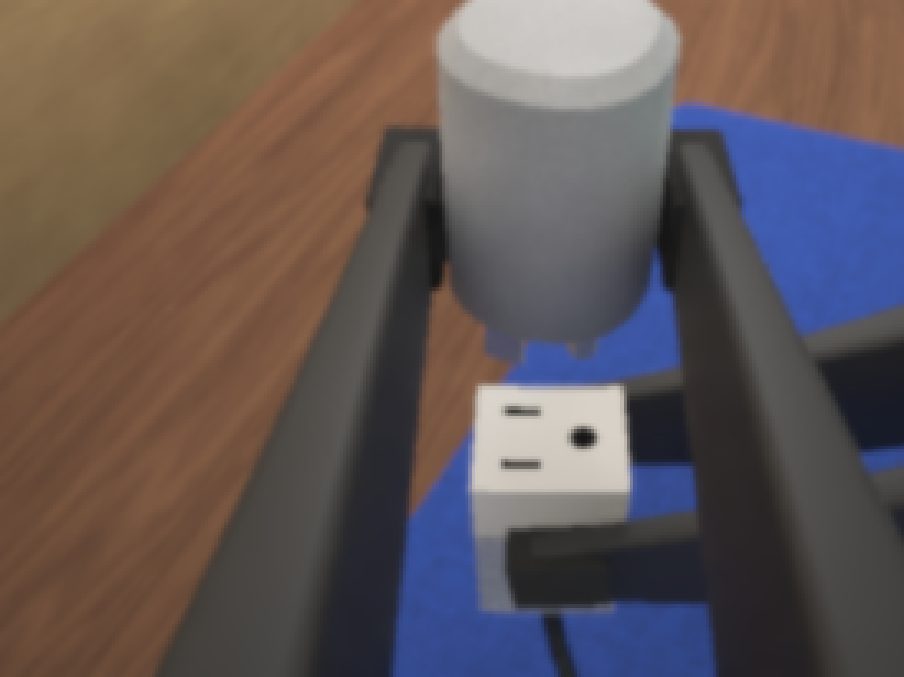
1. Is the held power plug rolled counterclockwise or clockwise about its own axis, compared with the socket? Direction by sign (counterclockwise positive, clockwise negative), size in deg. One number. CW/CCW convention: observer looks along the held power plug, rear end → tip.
-21

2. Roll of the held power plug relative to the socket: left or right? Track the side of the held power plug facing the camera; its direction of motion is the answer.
Left

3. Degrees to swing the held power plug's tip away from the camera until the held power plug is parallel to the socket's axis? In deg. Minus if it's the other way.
-3

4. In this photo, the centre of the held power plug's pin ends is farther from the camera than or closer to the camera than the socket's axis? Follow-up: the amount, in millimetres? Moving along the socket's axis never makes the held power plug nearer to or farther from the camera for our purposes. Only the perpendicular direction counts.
2 mm farther

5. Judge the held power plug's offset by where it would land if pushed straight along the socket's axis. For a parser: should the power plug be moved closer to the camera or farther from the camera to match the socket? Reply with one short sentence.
It should be moved closer to the camera.

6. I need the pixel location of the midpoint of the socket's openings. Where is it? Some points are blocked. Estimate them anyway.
(550, 437)

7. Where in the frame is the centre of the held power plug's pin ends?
(548, 341)

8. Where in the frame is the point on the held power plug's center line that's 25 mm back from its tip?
(552, 234)

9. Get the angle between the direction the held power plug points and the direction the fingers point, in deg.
87

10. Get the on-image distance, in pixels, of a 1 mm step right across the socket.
5.6

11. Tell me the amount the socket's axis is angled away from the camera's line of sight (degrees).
37

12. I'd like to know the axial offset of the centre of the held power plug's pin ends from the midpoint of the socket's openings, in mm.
25

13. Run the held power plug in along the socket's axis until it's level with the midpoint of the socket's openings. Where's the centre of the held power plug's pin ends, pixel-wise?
(546, 429)

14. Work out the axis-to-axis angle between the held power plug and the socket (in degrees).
3
